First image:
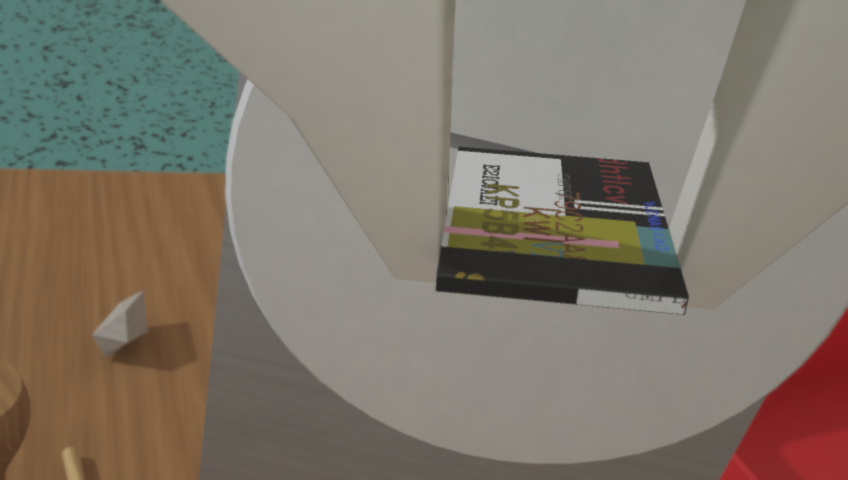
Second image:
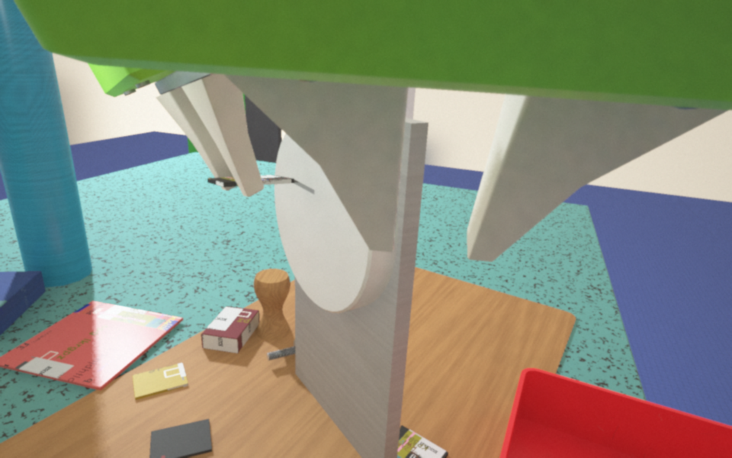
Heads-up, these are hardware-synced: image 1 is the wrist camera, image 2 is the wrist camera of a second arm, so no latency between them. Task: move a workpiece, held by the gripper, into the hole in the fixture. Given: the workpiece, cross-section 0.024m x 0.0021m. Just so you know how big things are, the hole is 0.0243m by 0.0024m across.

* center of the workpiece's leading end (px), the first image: [552, 161]
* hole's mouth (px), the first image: [484, 148]
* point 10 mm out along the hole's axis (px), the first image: [480, 180]
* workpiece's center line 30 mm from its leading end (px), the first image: [559, 284]
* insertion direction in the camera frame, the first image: [0.11, -0.52, 0.85]
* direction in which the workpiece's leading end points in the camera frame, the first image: [0.10, -0.48, 0.87]
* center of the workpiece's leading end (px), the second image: [283, 178]
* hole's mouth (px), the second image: [303, 186]
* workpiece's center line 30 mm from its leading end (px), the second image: [219, 182]
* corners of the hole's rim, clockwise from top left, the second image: [292, 178], [314, 190], [314, 194], [292, 182]
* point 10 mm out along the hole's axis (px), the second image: [284, 188]
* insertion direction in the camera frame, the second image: [0.83, -0.16, 0.53]
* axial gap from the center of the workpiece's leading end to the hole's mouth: 14.2 mm
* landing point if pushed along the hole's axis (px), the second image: [310, 175]
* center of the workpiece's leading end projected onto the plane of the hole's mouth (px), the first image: [550, 116]
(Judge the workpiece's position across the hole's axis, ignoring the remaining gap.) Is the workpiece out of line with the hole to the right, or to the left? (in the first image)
right
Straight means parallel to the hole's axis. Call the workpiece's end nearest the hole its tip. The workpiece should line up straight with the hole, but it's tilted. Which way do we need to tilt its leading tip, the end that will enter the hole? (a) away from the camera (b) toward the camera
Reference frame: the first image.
b
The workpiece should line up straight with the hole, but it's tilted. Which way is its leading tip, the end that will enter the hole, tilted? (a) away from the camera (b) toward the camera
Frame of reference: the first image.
a
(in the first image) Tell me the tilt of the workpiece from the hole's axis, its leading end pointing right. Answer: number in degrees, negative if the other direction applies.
0
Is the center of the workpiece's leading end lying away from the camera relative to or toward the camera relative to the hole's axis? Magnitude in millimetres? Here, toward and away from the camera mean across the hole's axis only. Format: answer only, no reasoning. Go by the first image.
toward, 5.3 mm
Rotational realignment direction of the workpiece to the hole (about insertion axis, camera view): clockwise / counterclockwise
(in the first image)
clockwise
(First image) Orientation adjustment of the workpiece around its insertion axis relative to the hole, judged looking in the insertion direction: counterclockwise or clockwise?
clockwise
